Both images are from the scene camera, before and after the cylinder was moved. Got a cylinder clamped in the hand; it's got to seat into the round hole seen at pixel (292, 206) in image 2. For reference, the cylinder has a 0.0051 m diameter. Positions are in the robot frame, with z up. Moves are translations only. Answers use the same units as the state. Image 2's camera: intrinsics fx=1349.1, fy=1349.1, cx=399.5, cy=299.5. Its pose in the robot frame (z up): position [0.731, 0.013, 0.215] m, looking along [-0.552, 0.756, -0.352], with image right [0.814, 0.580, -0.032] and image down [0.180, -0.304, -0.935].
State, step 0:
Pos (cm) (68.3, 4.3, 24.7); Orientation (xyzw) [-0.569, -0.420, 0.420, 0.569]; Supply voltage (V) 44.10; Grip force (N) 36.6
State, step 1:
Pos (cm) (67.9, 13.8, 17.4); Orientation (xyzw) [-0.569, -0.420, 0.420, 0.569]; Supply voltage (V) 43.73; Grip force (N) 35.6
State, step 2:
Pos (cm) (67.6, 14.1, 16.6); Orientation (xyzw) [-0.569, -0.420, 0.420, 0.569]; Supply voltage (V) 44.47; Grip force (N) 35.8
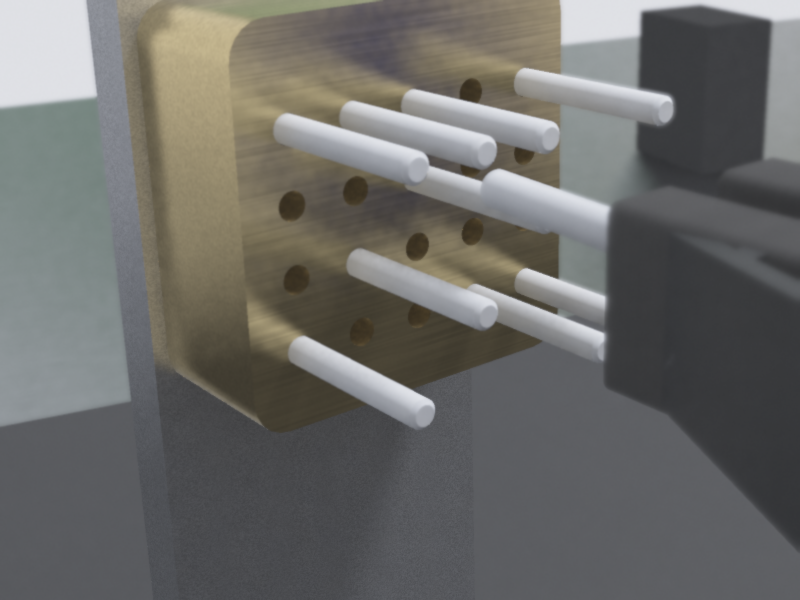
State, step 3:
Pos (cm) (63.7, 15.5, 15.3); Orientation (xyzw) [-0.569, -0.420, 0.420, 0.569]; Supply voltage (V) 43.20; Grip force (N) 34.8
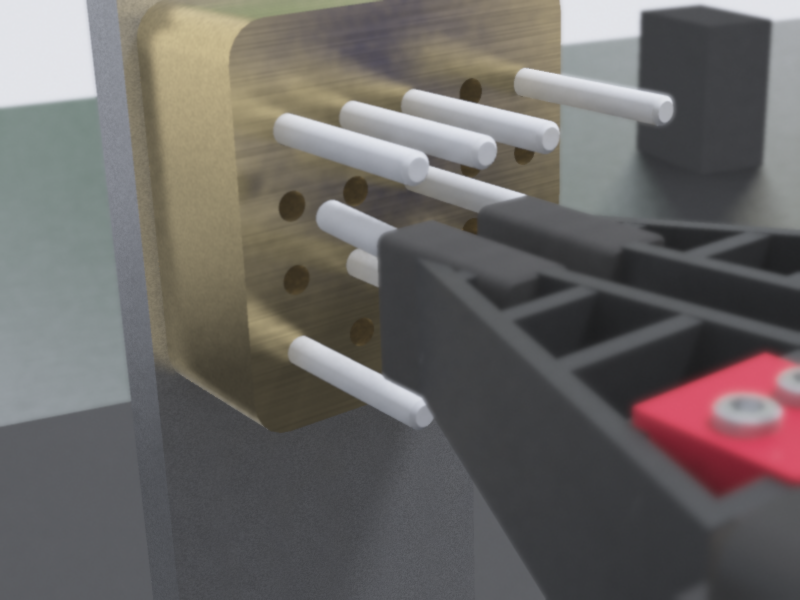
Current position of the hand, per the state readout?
(63.7, 15.5, 15.3)

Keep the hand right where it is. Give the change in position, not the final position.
(0.0, 0.0, 0.0)

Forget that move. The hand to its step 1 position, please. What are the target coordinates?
(67.9, 13.8, 17.4)

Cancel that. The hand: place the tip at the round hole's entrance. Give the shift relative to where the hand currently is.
(-1.1, 0.5, -0.1)
